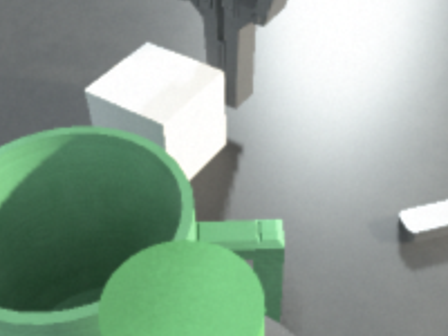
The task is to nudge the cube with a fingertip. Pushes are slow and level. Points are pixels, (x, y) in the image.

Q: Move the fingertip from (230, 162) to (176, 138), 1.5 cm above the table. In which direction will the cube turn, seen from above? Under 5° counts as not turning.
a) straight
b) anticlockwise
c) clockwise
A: a
